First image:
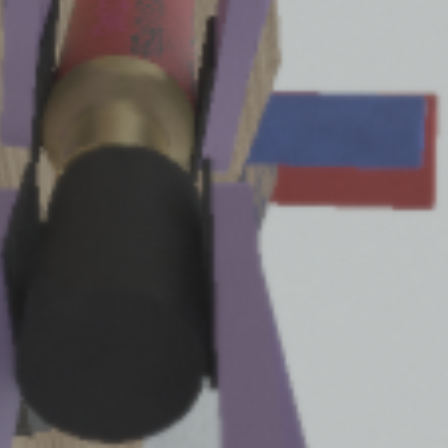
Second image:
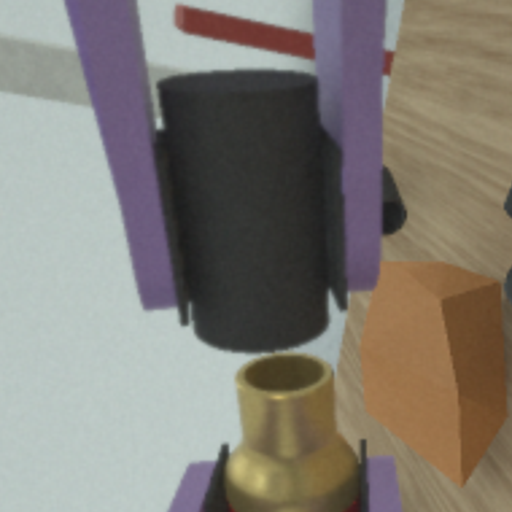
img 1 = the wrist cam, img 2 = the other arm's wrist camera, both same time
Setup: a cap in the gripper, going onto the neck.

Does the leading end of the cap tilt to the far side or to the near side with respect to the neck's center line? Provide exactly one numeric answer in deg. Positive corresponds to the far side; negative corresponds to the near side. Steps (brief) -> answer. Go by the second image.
If it were straight, the cap would be seen about 67° from end-on
It's seen about 67° from end-on
Its rear end leans 67 - 67 = 0°
Answer: 0
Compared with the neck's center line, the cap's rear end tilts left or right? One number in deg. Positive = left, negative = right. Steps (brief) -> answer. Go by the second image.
Leading end at x=262, y=325
30 mm back along its center line: x=239, y=96
If it were straight, that would be at x=239, y=96
The difference has a component of 0.0 px left
At about 8.29 px/mm, that's 0.0 / 8.29 = 0.0 mm
Its rear end leans asin(0.0 / 30) = 0° that way
Answer: 0
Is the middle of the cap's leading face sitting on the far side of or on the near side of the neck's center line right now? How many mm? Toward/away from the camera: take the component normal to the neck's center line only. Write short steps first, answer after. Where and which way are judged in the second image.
The second image: leading end at x=262, y=325, neck at x=284, y=372
The first image: leading end at x=126, y=212, neck at x=110, y=193
Let g be the gap along the axis, d the offset away from the second image's camera, and s the offset to the right in the second image
s ≈ -2.6 mm
In the second image it looks 7.0 mm out along the axis: 0.89 g + 0.45 d + 0.01 s = 7.0
In the first image it looks 2.1 mm out along the axis: 0.48 g + 0.87 d + 0.11 s = 2.1
Solving: g = 9.0 mm, d = -2.2 mm
Answer: Near side, 2.2 mm
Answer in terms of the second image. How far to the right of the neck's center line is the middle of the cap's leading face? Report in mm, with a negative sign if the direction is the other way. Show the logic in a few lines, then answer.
Leading end at x=262, y=325, neck at x=284, y=372
Gap along the axis ≈ 9.0 mm
Pushed straight on, it lands at x=267, y=381
Its miss has a component of 17.2 px left
Scale that way ≈ 6.67 px/mm
Offset = 17.2 / 6.67 = 2.6 mm
Answer: -2.6
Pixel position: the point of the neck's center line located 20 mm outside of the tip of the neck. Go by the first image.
x=99, y=275
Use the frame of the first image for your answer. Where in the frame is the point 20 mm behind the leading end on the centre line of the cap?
x=117, y=303
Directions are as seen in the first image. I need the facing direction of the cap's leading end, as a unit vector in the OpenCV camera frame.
[-0.04, -0.48, 0.88]
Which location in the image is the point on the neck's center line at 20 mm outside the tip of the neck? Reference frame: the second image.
x=273, y=243
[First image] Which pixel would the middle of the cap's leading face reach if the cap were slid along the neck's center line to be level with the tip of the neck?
x=130, y=178
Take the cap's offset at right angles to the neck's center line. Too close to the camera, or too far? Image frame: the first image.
Too close.
